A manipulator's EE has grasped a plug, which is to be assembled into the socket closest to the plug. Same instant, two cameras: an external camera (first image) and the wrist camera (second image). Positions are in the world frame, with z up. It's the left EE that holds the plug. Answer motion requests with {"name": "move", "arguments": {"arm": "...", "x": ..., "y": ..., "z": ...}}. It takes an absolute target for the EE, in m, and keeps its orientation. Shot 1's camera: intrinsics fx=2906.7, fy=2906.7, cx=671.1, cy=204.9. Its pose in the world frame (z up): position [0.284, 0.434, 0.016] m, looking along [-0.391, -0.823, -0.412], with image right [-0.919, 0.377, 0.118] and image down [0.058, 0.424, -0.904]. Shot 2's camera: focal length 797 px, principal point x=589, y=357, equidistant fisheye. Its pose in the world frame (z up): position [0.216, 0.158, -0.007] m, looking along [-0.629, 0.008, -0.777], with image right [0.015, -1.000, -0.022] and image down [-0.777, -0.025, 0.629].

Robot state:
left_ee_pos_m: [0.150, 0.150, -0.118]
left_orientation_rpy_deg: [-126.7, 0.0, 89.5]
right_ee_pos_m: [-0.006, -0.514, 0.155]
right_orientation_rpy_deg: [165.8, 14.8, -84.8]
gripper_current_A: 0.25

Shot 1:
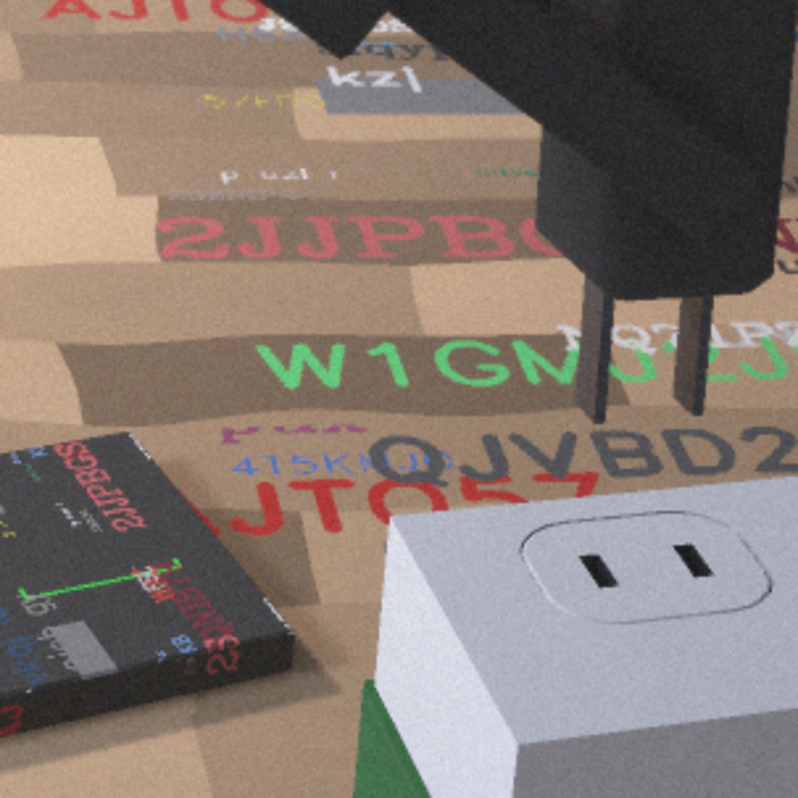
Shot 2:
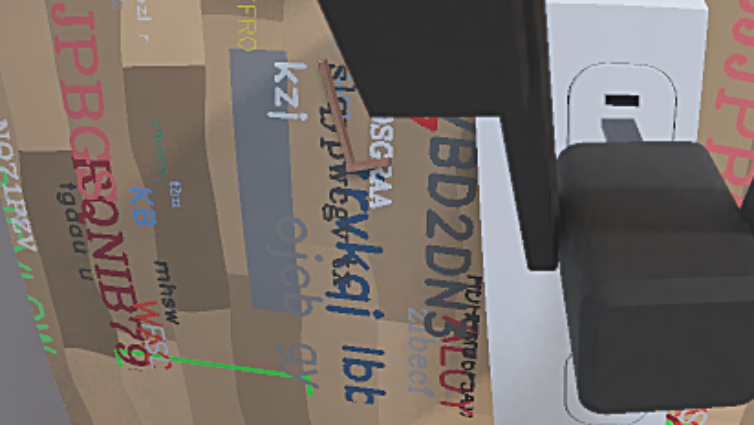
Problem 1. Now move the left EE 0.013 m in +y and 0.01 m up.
{"name": "move", "arguments": {"arm": "left", "x": 0.150, "y": 0.163, "z": -0.108}}
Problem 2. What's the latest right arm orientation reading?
[165.8, 14.8, -84.8]
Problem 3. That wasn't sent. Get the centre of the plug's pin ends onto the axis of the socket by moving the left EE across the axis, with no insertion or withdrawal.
{"name": "move", "arguments": {"arm": "left", "x": 0.146, "y": 0.149, "z": -0.118}}
